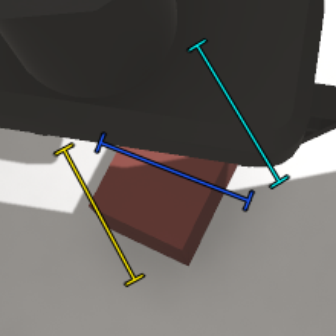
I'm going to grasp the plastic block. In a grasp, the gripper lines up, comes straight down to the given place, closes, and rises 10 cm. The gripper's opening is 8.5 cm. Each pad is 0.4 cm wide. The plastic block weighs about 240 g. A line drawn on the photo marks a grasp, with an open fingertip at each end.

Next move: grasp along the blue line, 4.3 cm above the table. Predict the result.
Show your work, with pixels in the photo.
Open fingertips: (100, 142) and (248, 200)
Way in: clear.
The fingers overlap it by 2.5 cm from their tips.
Width at the pads: 5.0 cm
Once gripped, the pads press on it head-on.
Weight: about 240 g
Center of mass: (174, 175), 0.0 cm horizontally from the middle of where it's gripped
The pads can hold that.
Answer: It's held firmly, and lifts cleanly.
